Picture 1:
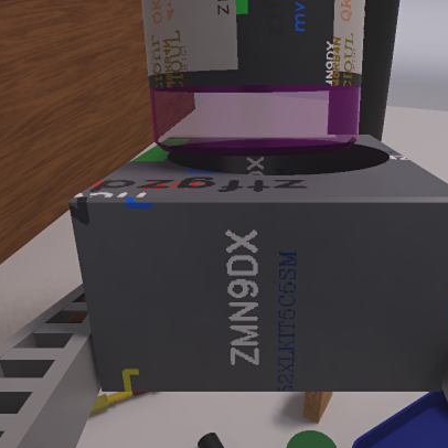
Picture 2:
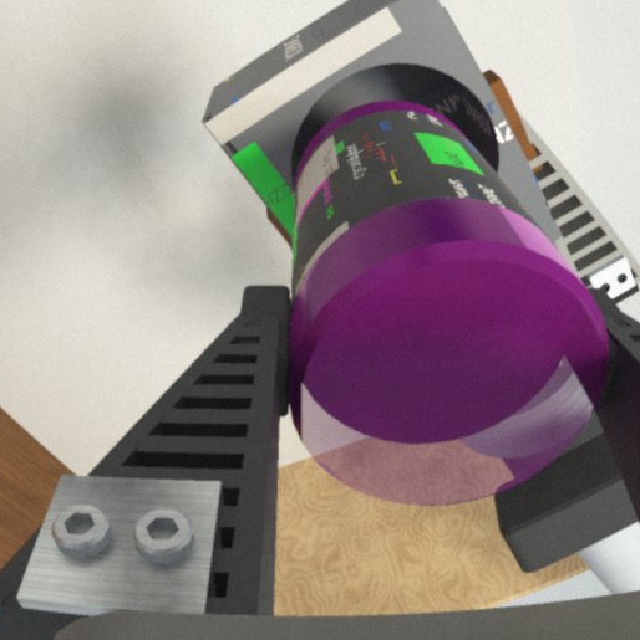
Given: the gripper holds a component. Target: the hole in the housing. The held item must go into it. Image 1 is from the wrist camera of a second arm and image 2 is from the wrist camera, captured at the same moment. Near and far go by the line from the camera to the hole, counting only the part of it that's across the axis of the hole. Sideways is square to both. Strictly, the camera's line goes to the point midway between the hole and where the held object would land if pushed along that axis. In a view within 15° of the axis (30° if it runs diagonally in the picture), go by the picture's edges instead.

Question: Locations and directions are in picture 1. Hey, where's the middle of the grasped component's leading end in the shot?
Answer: x=256, y=146
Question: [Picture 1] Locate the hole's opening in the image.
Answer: x=278, y=152
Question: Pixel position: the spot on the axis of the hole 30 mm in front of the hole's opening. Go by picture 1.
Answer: x=278, y=31
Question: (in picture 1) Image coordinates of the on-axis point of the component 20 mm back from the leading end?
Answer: x=255, y=65
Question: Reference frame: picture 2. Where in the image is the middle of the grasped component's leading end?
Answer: x=388, y=190
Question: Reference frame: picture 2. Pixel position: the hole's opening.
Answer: x=397, y=166
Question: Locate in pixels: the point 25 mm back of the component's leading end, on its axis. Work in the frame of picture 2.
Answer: x=400, y=224
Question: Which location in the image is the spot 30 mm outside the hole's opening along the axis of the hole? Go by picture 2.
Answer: x=419, y=210
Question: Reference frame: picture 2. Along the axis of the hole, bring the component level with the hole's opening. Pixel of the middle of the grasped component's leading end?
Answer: x=387, y=187
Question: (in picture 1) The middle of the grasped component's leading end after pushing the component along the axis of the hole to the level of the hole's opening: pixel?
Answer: x=256, y=155
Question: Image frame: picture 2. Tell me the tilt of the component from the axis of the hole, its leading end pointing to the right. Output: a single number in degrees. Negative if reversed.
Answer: 1
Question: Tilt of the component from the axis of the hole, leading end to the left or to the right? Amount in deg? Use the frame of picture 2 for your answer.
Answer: Right, 1°
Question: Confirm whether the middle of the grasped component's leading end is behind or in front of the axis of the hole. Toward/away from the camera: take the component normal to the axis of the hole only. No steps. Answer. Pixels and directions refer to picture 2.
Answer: Behind
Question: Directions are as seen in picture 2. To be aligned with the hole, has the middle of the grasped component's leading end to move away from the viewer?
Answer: No
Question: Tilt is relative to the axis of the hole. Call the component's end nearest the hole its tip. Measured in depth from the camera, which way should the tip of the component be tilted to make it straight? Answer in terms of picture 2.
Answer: Toward the camera
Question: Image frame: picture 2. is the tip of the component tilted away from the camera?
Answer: yes
